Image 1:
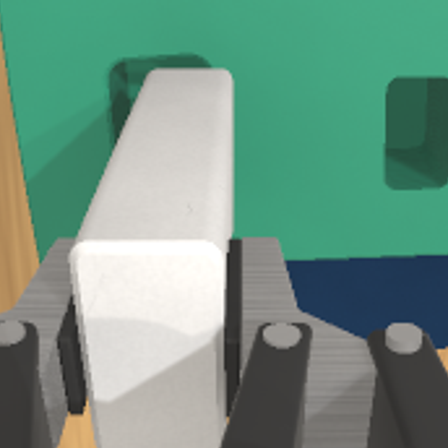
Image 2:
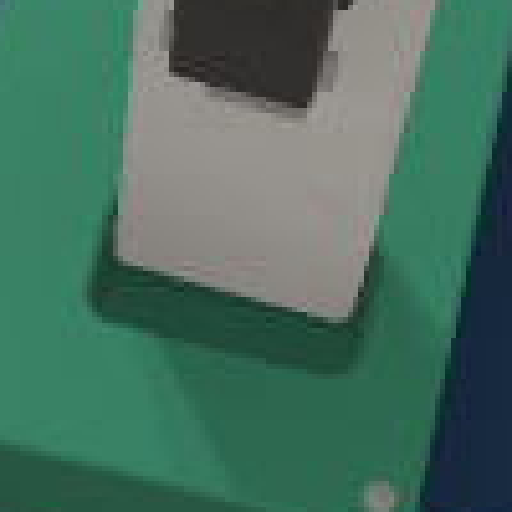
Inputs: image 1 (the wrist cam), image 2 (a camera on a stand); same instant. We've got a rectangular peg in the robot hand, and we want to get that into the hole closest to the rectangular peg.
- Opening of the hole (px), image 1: (164, 143)
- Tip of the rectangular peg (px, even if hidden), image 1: (191, 143)
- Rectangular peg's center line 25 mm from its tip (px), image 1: (183, 185)
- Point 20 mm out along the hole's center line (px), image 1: (155, 176)
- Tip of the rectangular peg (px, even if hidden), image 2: (244, 242)
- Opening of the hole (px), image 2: (233, 277)
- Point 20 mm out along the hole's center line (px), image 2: (246, 207)
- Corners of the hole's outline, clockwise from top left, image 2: (120, 182), (383, 243), (353, 377), (82, 312)
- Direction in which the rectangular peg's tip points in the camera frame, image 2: [0.02, 0.51, 0.86]
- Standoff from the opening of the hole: 0.2 mm
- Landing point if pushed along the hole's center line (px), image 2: (244, 242)
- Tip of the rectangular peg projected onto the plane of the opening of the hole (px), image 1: (191, 142)
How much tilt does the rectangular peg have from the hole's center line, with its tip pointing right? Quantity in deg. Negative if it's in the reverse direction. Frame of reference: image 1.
0
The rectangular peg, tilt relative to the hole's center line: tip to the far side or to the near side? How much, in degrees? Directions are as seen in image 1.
0°
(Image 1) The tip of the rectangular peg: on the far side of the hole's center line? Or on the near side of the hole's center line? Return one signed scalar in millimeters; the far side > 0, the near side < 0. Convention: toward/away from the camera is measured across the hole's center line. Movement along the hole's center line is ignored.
-1.6
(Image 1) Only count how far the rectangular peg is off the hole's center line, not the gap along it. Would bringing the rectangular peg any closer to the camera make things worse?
Yes
